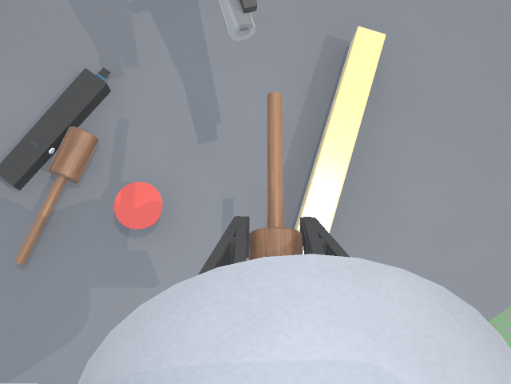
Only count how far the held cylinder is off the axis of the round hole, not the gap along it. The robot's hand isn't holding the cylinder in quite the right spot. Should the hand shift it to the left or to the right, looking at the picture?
It should shift it to the left.
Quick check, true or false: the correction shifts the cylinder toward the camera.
False
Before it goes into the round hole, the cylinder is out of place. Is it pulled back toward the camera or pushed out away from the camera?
Pulled back
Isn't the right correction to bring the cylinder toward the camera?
No
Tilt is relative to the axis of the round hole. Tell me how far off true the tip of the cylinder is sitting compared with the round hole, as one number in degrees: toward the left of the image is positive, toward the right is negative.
-16°
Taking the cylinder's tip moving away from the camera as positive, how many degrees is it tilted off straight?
4°
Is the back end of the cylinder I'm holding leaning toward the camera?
Yes.
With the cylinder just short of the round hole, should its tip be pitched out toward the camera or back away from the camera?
Out toward the camera
